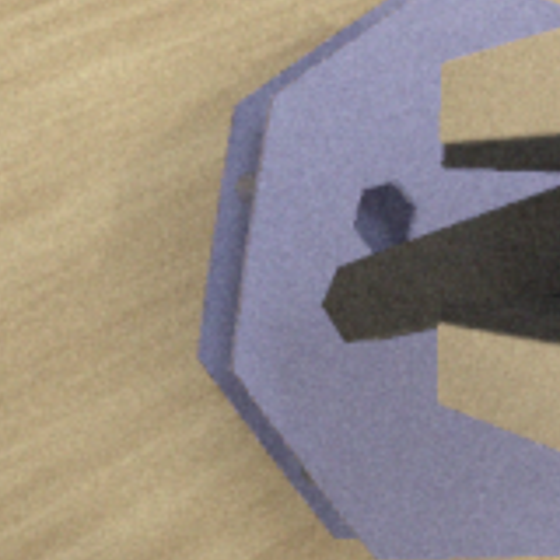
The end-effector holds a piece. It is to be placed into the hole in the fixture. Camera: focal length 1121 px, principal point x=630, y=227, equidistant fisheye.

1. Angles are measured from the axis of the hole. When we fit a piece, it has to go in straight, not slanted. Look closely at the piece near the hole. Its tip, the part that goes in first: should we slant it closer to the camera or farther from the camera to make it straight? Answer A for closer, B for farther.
A

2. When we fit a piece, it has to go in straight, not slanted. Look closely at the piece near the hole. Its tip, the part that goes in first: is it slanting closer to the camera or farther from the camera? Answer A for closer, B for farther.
B

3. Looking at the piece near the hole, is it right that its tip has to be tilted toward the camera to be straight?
Yes

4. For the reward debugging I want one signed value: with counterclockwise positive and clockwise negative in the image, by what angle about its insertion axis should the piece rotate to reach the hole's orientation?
13.3°

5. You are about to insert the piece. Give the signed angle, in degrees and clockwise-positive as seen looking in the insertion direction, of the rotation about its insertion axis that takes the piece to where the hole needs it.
-13.3°

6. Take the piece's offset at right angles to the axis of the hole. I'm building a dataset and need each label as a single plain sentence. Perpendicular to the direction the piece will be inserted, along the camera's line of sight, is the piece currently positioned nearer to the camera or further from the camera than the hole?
It is positioned nearer to the camera.

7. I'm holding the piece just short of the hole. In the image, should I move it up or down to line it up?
up

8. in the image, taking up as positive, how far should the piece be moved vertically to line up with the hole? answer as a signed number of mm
+11.5 mm

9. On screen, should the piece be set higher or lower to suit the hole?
higher

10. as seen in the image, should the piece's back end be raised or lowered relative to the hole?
it should be lowered.

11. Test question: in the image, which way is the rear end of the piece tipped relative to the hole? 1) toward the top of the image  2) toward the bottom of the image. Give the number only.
1
